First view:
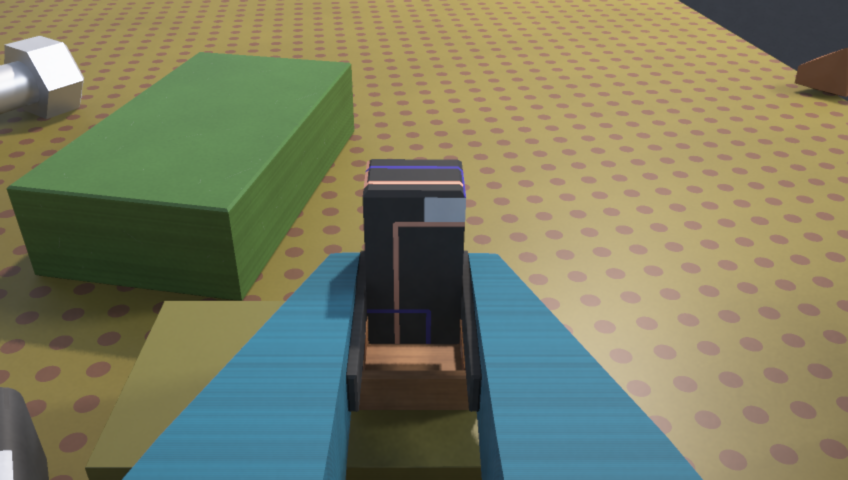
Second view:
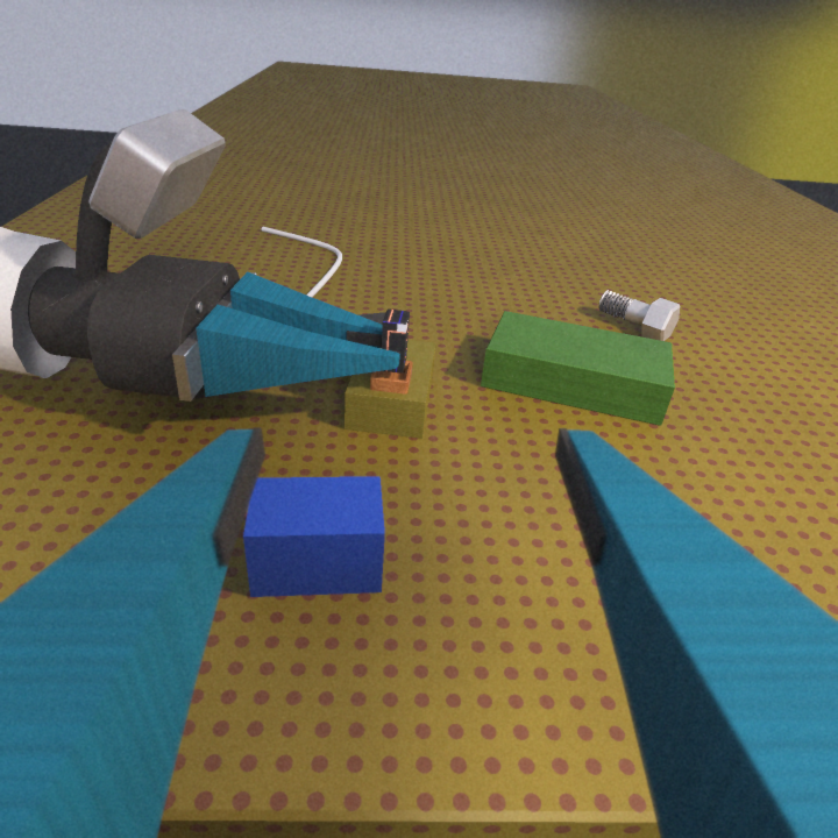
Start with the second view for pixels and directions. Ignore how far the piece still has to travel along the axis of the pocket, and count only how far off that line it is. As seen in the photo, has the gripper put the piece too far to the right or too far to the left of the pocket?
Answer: It has put it too far to the right.
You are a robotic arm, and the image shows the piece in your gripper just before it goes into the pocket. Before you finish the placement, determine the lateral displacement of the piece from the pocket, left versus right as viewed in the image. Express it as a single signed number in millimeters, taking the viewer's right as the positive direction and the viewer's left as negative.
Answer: +1 mm
